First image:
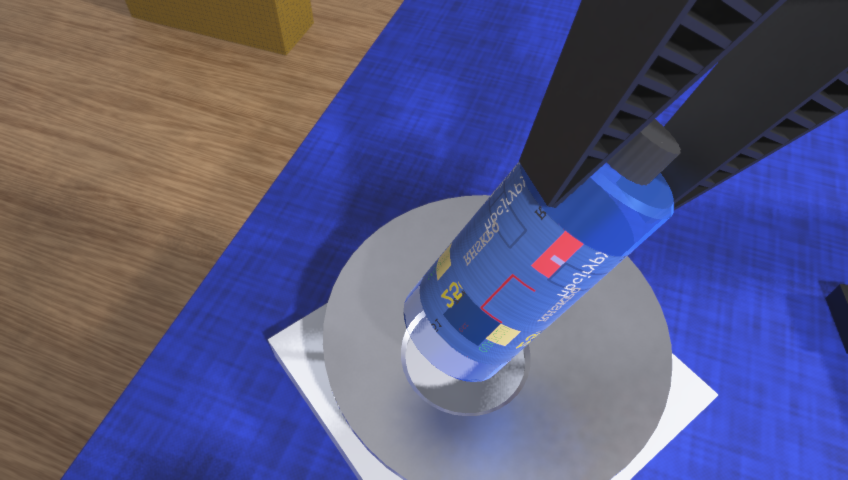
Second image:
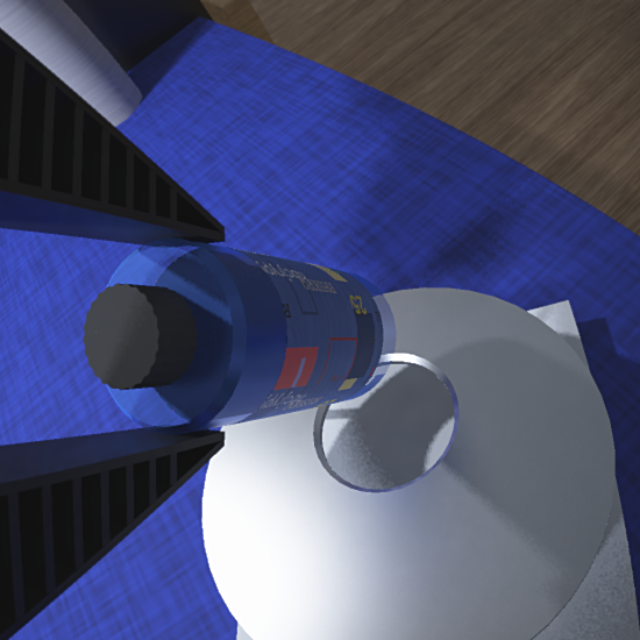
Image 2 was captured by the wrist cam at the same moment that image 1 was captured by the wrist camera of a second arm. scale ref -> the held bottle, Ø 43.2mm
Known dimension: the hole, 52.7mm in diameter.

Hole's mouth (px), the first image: [465, 352]
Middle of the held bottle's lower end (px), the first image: [451, 333]
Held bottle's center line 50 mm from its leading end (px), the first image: [533, 247]
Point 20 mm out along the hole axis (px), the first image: [468, 330]
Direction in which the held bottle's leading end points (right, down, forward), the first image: [-0.51, 0.64, 0.57]
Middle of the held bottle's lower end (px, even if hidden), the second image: [337, 336]
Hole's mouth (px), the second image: [384, 419]
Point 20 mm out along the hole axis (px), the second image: [368, 395]
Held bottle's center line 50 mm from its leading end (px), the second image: [258, 336]
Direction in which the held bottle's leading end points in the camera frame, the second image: [0.64, 0.00, 0.77]
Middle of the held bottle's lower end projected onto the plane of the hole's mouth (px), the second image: [371, 390]
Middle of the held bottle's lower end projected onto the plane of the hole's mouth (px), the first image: [447, 377]
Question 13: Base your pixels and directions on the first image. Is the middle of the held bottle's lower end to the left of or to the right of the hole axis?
Left
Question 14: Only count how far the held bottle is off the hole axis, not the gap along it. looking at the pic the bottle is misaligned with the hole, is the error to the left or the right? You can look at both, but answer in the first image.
to the left
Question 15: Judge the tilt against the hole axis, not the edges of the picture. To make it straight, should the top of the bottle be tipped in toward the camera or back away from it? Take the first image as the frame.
It should be tipped 16 degrees in toward the camera.
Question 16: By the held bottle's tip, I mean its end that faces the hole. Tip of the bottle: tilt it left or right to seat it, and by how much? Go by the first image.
Right by 28°
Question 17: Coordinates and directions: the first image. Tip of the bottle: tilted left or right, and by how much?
Left by 28°
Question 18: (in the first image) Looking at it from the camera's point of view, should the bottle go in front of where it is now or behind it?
behind
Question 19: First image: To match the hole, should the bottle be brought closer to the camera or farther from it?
Farther
